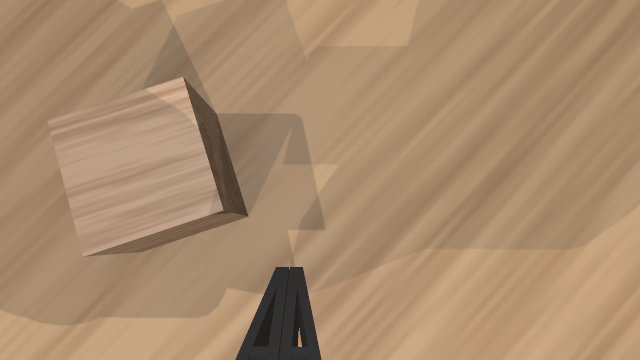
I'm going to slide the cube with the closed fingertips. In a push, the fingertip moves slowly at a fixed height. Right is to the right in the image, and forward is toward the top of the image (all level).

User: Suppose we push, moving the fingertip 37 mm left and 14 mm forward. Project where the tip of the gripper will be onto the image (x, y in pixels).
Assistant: (157, 233)

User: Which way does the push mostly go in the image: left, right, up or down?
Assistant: left

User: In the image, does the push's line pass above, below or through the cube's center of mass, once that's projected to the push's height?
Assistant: Below it

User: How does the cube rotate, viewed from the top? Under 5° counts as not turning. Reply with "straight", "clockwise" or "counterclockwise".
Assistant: clockwise
